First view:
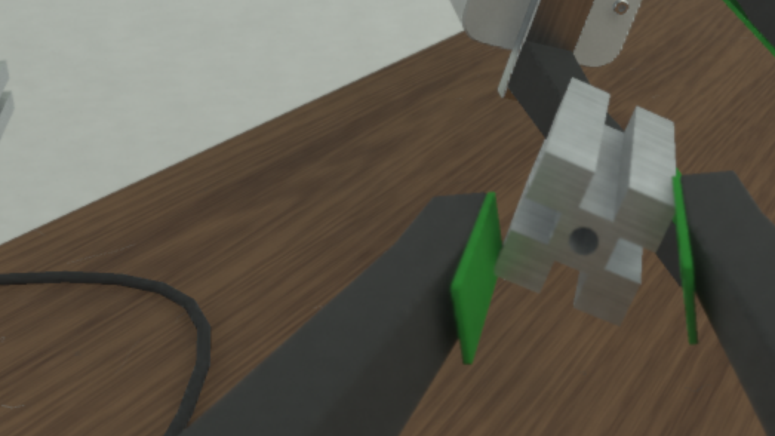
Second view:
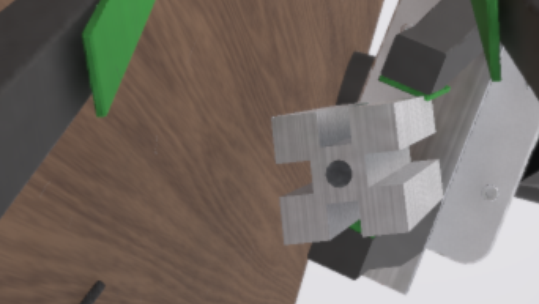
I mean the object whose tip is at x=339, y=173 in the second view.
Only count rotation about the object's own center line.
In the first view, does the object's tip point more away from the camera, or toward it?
Away

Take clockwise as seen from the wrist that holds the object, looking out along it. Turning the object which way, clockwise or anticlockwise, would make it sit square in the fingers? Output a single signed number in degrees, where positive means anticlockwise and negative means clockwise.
29

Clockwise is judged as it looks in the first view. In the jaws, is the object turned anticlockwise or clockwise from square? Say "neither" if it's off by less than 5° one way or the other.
Clockwise
